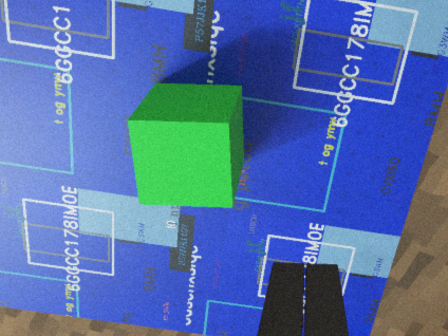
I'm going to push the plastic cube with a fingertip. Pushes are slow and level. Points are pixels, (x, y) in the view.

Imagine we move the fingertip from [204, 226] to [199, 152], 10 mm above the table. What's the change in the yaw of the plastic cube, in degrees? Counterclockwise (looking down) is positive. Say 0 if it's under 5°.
0
